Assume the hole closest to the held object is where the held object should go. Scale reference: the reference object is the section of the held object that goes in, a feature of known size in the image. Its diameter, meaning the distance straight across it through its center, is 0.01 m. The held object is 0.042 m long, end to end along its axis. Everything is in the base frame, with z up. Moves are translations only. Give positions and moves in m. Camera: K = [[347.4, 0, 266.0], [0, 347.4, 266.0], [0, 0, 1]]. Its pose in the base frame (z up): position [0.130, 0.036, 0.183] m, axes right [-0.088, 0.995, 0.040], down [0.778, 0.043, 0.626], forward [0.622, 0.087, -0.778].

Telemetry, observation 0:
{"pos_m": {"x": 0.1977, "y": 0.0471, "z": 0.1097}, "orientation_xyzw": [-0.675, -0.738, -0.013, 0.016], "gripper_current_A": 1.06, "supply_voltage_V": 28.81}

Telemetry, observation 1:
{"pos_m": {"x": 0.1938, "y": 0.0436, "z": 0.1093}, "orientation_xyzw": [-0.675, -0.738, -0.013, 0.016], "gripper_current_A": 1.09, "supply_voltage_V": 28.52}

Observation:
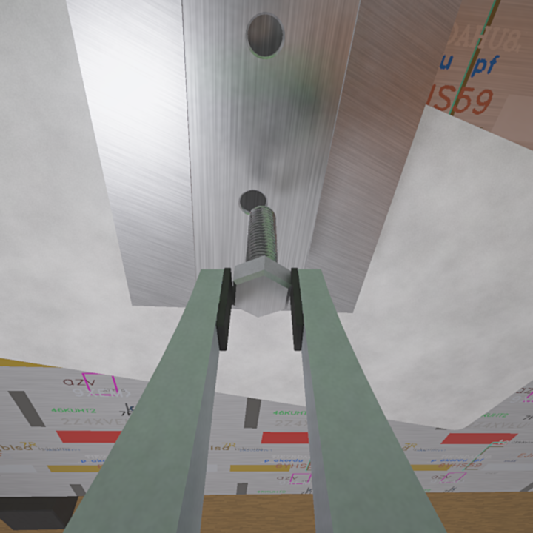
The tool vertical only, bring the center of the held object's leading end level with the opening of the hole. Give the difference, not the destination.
{"x": 0.0000, "y": 0.0000, "z": -0.0191}

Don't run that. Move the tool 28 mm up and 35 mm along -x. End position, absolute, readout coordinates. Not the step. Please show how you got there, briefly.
Now at {"x": 0.1938, "y": 0.0436, "z": 0.1093}
Move by {"x": -0.0350, "y": 0.0000, "z": 0.0280}
x: 0.1938 - 0.0350 = 0.1588
y: 0.0436 + 0.0000 = 0.0436
z: 0.1093 + 0.0280 = 0.1373
=> {"x": 0.1588, "y": 0.0436, "z": 0.1373}
